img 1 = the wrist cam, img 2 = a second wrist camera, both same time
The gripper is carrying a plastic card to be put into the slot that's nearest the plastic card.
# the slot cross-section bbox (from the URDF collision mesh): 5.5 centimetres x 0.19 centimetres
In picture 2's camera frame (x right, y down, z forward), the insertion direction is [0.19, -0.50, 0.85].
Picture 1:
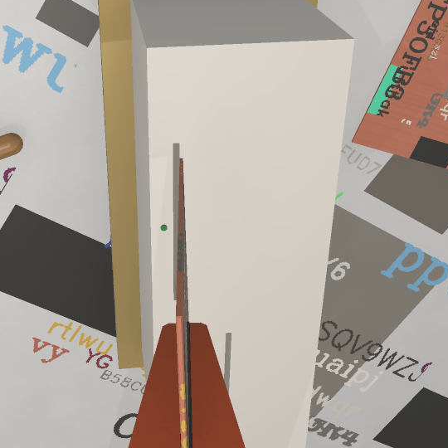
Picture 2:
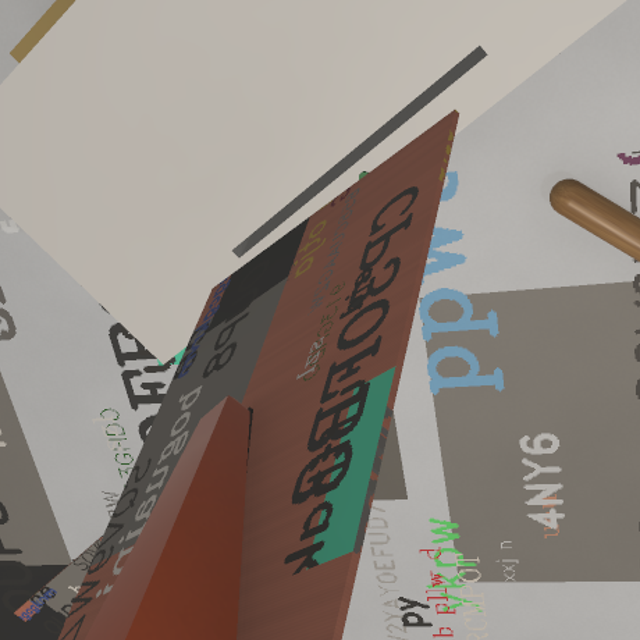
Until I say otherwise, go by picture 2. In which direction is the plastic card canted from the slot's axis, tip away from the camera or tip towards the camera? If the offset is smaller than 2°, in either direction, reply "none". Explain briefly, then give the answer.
If it were straight, the plastic card would be seen about 25° from end-on
It's seen about 39° from end-on
Its back end leans 39 - 25 = 14° away from the camera, so its tip points towards the camera
Final answer: Towards
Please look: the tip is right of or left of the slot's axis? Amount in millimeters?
1.1 mm left
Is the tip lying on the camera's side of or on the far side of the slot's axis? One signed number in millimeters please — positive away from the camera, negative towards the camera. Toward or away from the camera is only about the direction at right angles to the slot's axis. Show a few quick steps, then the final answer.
Picture 2: tip at [322, 210], slot at [349, 160]
Picture 1: tip at [184, 253], slot at [176, 226]
Let g be the gap along the axis, d the offset away from picture 2's camera, and s the offset to the right in picture 2
s ≈ -1.1 mm
In picture 2 it looks 8.4 mm out along the axis: 0.37 g + 0.93 d + 0.01 s = 8.4
In picture 1 it looks 7.6 mm out along the axis: 0.55 g - 0.8 d + 0.23 s = 7.6
Solving: g = 17.4 mm, d = 2.1 mm
Final answer: +2.1
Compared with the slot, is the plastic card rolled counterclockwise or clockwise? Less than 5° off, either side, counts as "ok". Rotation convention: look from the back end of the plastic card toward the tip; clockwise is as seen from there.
ok
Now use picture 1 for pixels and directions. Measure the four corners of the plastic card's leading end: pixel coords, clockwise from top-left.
[179, 162], [183, 162], [189, 337], [186, 337]
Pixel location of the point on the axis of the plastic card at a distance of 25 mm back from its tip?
[184, 294]
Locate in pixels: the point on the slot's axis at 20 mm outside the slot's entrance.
[186, 266]
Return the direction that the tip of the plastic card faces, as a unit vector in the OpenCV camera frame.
[0.02, -0.25, 0.97]
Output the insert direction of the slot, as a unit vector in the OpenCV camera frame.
[-0.12, -0.44, 0.89]
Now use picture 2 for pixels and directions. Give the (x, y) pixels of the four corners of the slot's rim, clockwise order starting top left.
[233, 249], [477, 47], [485, 56], [240, 257]
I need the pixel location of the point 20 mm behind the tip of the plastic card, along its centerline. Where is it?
[291, 297]
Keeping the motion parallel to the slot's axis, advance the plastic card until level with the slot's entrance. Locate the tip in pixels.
[338, 169]
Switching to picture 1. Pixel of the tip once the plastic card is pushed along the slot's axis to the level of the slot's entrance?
[176, 219]
